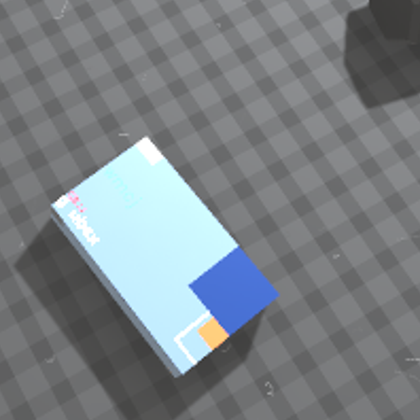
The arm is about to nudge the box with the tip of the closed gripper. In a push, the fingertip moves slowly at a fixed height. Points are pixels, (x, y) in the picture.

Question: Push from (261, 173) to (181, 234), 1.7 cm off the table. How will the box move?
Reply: It slides along with almost no turn.
